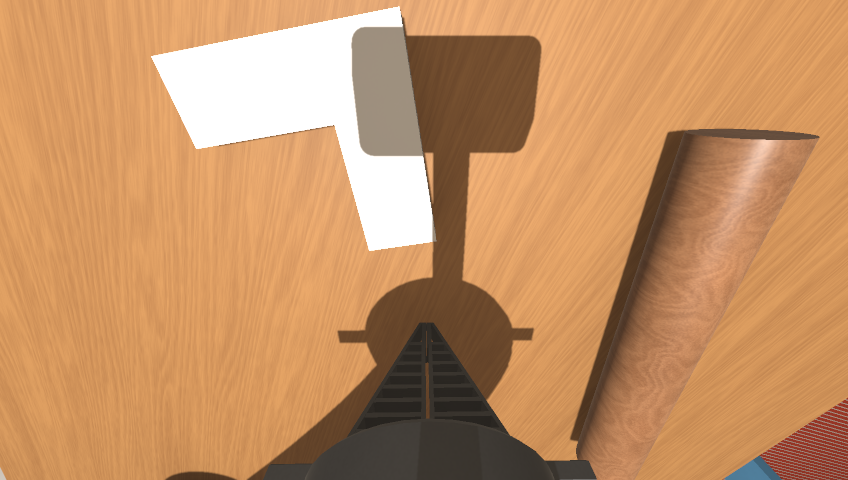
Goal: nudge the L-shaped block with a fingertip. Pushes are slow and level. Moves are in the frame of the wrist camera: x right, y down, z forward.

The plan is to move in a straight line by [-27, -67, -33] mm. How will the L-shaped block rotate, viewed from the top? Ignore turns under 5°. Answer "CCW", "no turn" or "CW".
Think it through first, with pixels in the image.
The push goes from [426, 329] to [363, 194].
In the image, it goes mostly up.
The center of mass is at [335, 126].
The push's line passes through the center of mass.
Pushing up, through the center of mass, slides it with almost no turn.
Answer: no turn
